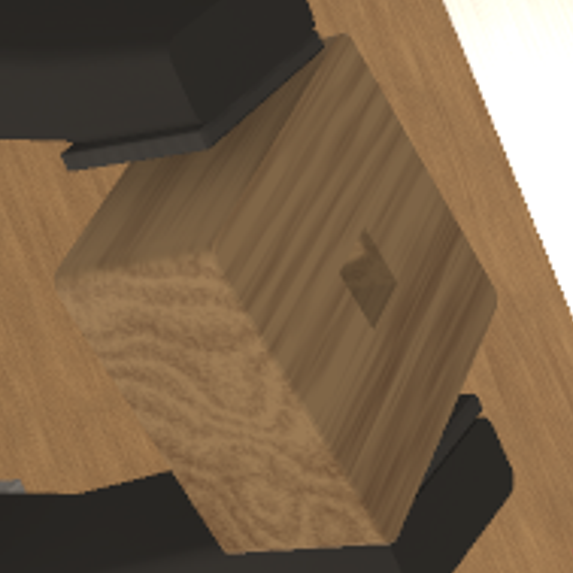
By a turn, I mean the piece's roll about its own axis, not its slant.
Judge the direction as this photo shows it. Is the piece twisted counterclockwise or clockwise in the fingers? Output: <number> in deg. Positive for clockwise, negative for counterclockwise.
-10
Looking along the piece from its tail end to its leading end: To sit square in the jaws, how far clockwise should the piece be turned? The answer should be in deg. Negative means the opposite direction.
-10
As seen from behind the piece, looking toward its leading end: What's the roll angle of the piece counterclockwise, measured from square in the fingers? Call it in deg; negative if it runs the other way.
-10
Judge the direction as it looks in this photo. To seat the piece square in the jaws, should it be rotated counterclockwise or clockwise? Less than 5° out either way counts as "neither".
clockwise
